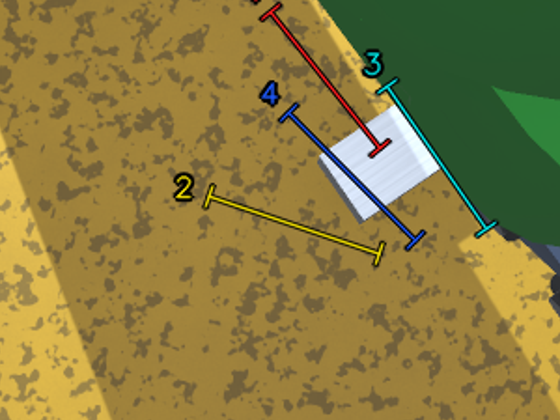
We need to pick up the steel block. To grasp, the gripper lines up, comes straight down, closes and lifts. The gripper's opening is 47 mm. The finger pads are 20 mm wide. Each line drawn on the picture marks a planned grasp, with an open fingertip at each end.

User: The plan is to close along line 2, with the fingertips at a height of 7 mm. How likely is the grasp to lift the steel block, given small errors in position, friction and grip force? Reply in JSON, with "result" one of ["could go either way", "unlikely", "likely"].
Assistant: {"result": "unlikely"}
